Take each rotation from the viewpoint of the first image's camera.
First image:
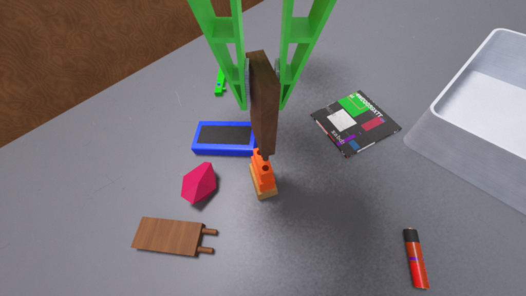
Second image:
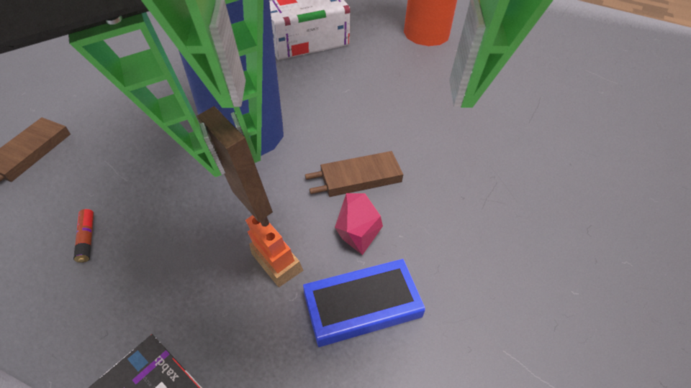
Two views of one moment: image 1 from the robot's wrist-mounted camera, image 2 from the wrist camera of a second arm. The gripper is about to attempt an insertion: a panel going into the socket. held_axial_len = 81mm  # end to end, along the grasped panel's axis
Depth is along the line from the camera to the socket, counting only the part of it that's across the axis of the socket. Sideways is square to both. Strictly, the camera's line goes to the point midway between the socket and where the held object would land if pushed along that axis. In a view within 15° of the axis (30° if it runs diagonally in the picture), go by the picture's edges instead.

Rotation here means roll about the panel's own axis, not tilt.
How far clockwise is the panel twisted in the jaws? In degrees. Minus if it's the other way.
-17
